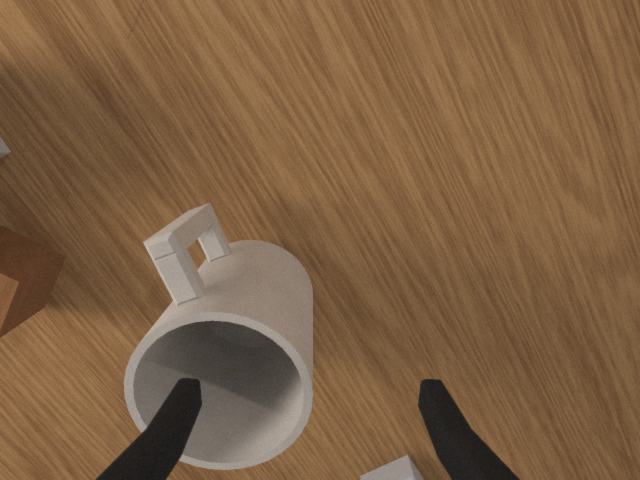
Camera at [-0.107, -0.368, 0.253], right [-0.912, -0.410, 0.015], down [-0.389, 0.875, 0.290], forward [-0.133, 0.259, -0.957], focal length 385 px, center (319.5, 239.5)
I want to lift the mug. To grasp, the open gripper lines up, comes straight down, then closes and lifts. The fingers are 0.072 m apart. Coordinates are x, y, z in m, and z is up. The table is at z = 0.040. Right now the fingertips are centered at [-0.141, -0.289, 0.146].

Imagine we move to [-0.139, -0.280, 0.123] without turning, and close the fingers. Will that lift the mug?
Yes.
